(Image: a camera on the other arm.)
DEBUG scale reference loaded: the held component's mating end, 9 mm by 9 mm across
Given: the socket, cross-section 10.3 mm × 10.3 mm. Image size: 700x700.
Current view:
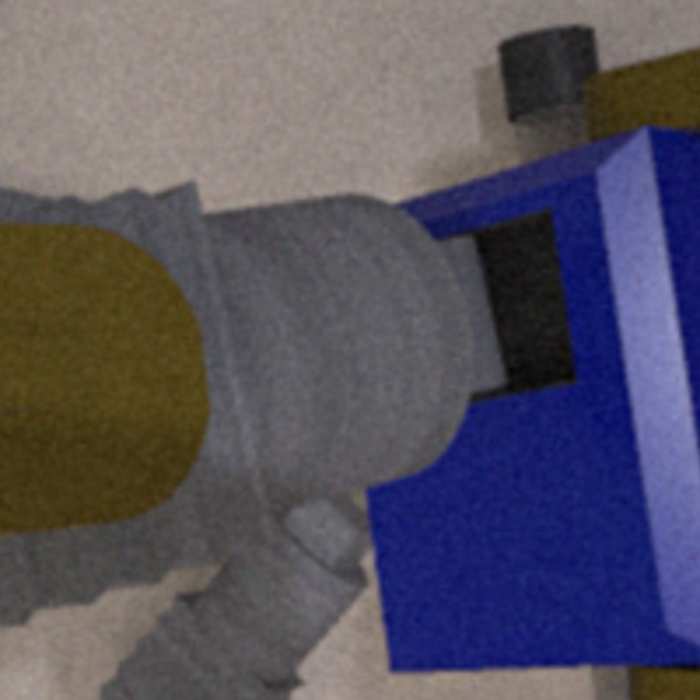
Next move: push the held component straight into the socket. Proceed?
Not yet. Swing the held component's rear end 6 degrees up in the image and 7 degrees away from the camera, pivoting on its tip. Shift the held component 1 mm up in the image. Then guide it straight in.
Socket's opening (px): (493,311)
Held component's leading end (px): (430,322)
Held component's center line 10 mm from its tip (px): (327,344)
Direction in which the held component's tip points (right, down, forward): [0.77, -0.14, 0.62]
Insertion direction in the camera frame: [0.85, -0.03, 0.53]
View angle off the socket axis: 40 degrees
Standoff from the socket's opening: 6 mm
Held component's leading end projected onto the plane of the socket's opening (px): (492,321)
